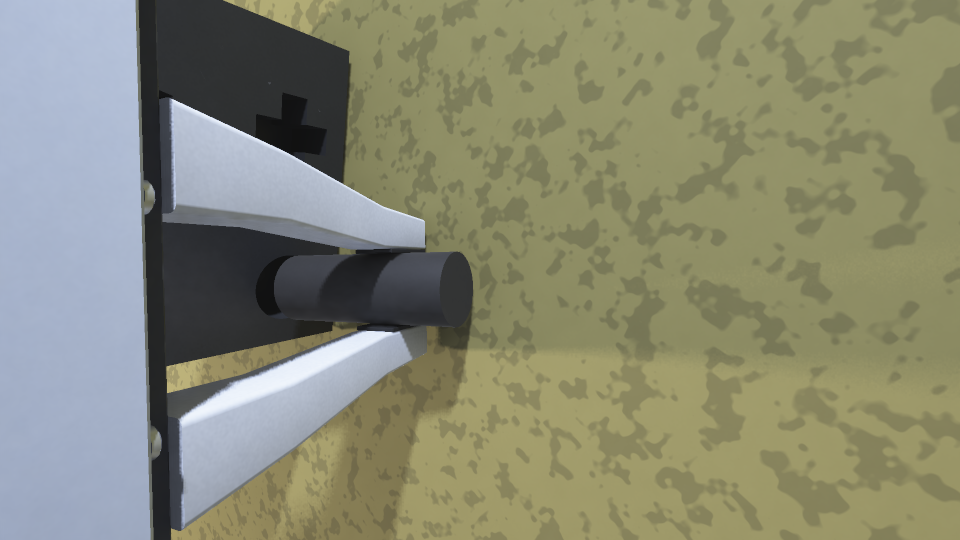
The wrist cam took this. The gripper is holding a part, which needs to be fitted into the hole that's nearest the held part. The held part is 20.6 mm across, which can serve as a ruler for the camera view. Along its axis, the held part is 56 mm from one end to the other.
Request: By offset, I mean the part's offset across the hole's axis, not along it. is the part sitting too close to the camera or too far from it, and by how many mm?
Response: too close to the camera, 0.7 mm

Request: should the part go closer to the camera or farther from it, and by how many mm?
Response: farther from the camera, 0.7 mm

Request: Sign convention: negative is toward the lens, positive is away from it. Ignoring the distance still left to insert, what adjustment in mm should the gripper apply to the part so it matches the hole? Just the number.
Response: 0.7

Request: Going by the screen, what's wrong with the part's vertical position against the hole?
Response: It's high

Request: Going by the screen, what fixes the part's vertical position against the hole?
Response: Bring it lower

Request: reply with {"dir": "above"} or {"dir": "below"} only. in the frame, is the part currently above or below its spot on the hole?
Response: {"dir": "above"}

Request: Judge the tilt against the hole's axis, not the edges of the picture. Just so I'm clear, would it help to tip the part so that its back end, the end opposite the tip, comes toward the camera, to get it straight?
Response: Yes

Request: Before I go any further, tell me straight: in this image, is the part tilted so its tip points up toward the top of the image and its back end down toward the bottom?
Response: No

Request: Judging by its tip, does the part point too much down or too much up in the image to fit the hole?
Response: down
